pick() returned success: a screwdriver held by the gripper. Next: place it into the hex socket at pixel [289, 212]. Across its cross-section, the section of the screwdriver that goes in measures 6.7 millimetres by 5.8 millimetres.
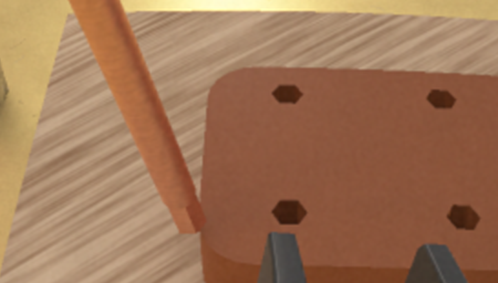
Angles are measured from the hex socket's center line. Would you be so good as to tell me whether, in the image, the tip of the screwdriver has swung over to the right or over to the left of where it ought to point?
It has swung 9° over to the right.
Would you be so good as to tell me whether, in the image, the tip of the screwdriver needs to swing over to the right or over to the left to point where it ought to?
It needs to swing 9° over to the left.
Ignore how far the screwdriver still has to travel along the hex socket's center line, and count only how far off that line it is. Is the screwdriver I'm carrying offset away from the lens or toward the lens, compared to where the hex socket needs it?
It's offset toward the lens.
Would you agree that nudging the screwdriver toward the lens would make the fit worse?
Yes
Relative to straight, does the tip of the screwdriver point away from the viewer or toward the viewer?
away
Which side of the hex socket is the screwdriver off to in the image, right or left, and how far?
Left, 19.6 mm
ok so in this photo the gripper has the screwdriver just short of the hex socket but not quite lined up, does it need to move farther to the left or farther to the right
farther to the right
